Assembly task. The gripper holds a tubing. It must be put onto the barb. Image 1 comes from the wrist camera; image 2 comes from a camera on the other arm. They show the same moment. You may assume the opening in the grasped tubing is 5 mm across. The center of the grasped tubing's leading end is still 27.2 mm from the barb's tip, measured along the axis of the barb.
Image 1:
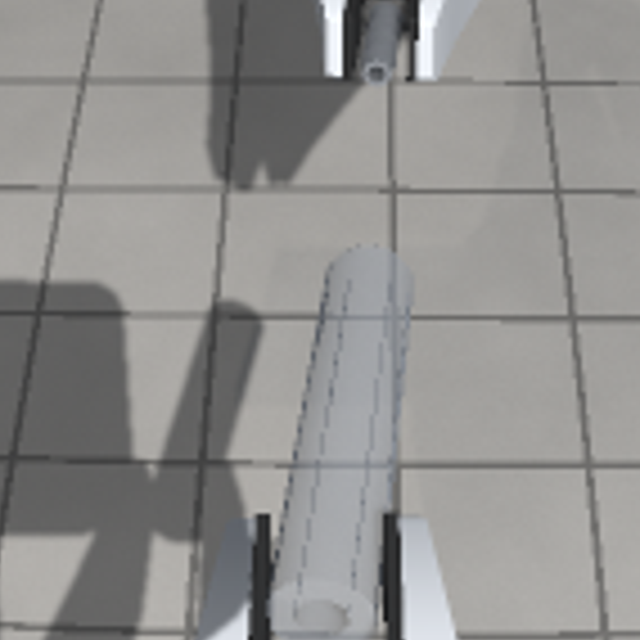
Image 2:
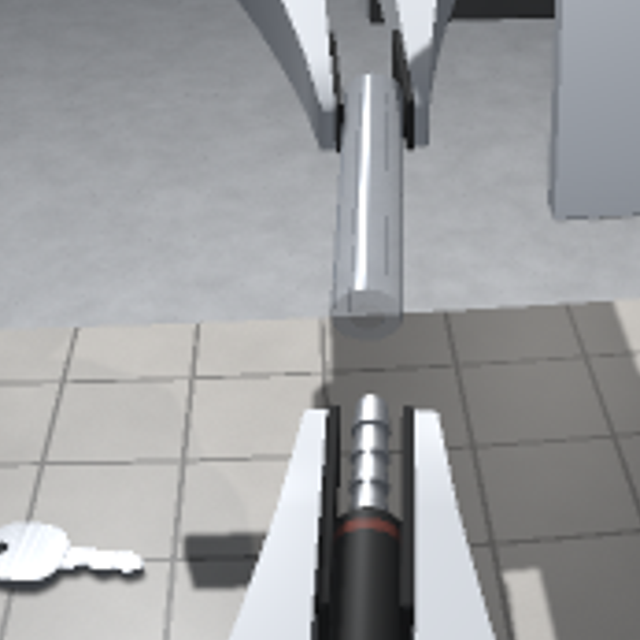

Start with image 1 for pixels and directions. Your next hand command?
Shift the tubing 2.8 mm left and 12.3 mm towards the camera. Then push it straight on.
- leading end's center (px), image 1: [369, 280]
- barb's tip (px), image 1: [377, 74]
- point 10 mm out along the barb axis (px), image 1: [370, 112]
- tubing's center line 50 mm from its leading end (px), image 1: [324, 598]
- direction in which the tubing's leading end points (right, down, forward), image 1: [0.11, -0.55, 0.83]
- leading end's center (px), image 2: [366, 316]
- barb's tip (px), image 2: [372, 405]
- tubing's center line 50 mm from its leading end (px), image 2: [373, 106]
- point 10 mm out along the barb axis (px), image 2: [373, 344]
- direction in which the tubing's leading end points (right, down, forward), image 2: [-0.04, 0.61, -0.79]
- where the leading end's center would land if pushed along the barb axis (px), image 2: [361, 471]
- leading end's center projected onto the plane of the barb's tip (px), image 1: [386, 160]
